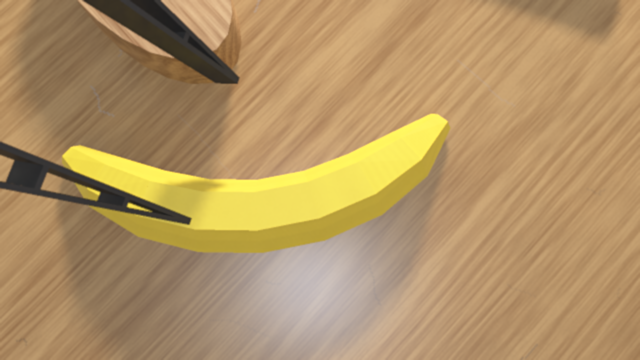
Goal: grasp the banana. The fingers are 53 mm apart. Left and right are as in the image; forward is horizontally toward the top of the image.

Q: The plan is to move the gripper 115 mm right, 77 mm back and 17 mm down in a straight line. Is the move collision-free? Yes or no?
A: No
